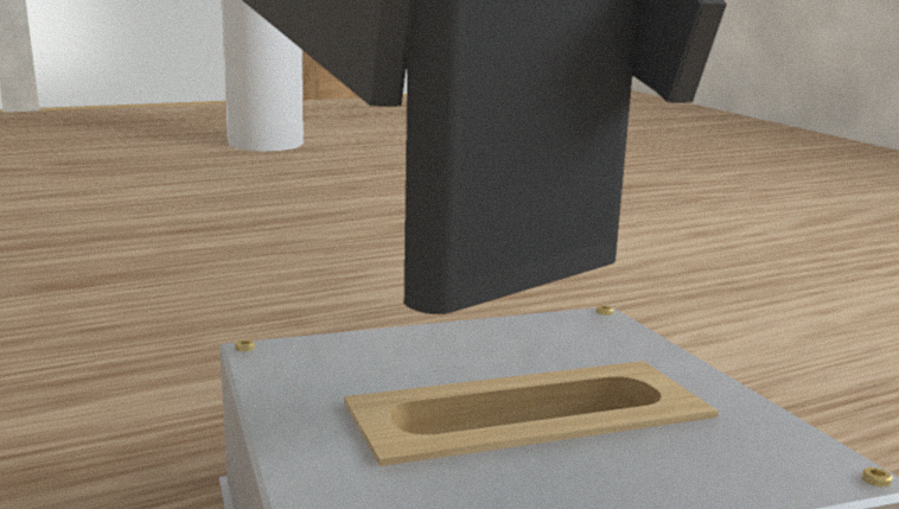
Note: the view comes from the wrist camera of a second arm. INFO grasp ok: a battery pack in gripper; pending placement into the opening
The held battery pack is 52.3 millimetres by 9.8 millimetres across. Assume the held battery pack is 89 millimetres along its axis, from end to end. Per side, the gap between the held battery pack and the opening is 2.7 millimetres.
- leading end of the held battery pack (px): (518, 280)
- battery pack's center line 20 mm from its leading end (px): (524, 171)
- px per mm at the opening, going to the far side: 2.1
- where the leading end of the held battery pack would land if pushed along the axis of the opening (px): (511, 423)
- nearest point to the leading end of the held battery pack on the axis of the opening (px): (536, 267)
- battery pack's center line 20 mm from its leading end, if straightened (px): (524, 171)

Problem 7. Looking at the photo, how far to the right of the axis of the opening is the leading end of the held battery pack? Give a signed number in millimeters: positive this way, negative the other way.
-3

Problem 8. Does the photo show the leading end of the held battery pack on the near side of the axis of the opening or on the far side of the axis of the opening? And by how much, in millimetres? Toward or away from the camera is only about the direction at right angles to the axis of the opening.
10 mm to the near side

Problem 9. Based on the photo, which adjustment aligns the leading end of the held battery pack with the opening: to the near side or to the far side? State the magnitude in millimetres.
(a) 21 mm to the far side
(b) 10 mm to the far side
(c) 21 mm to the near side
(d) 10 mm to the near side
b

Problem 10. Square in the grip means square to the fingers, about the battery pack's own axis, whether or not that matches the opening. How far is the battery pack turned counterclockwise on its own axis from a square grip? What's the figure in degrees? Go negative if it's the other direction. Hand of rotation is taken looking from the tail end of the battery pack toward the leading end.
+26

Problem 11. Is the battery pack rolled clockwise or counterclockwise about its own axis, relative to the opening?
counterclockwise

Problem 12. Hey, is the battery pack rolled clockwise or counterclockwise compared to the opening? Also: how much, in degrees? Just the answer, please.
26° counterclockwise
